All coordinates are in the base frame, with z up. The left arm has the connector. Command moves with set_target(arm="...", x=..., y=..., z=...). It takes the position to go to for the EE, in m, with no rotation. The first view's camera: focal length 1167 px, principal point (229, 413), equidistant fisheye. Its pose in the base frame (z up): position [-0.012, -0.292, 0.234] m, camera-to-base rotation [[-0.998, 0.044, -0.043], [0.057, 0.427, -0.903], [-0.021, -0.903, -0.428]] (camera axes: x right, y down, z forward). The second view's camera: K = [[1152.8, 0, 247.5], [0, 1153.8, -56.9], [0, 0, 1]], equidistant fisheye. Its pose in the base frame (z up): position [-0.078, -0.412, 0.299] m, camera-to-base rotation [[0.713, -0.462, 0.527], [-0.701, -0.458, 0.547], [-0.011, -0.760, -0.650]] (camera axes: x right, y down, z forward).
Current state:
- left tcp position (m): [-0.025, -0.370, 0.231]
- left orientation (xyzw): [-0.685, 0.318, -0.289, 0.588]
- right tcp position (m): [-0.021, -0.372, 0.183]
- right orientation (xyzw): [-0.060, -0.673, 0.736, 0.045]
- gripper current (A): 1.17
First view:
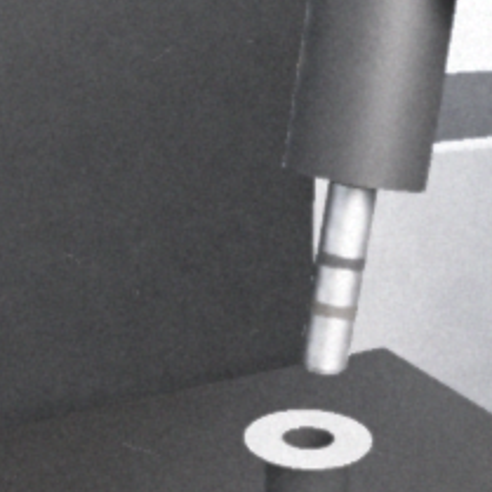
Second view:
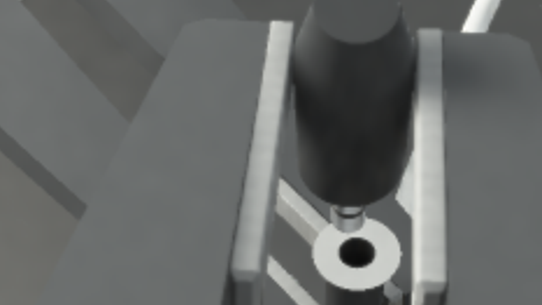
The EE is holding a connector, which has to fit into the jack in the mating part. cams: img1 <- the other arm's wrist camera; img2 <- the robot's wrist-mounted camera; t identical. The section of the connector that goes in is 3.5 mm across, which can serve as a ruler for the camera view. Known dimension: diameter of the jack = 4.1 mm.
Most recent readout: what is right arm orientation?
[-0.060, -0.673, 0.736, 0.045]

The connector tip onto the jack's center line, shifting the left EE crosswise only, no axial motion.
set_target(arm="left", x=-0.024, y=-0.371, z=0.231)

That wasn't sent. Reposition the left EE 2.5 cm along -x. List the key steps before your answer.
Now at [-0.025, -0.370, 0.231]
Move by [-0.025, 0.000, 0.000]
x: -0.025 - 0.025 = -0.050
y: -0.370 + 0.000 = -0.370
z: 0.231 + 0.000 = 0.231
Answer: set_target(arm="left", x=-0.050, y=-0.370, z=0.231)
